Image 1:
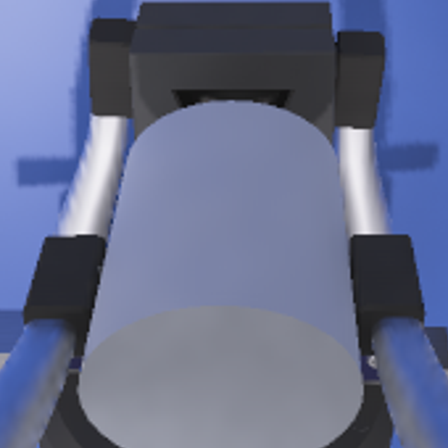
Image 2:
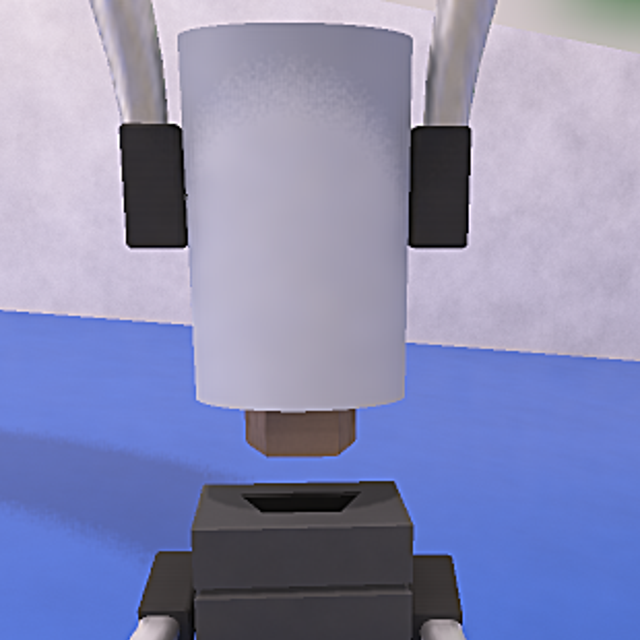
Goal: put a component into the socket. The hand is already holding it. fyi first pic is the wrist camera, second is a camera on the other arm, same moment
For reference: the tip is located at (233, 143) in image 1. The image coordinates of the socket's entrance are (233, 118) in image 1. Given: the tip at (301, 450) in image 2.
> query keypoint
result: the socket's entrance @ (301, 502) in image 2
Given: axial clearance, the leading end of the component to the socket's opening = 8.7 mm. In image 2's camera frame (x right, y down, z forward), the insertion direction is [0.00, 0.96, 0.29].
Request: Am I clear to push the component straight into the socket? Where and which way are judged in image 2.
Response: Yes. It's lined up and straight, so guide it straight in.
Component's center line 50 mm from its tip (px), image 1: (223, 338)
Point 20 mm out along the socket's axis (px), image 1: (230, 179)
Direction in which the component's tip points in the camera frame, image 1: [0.00, -0.47, 0.88]
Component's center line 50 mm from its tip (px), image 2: (297, 114)
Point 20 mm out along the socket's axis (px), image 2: (299, 380)
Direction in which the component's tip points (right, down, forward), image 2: [0.00, 0.96, 0.29]
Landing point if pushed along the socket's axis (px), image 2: (302, 502)
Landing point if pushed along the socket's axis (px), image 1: (235, 118)
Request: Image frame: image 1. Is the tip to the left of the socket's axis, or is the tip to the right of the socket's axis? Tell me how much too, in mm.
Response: Right, 0.3 mm
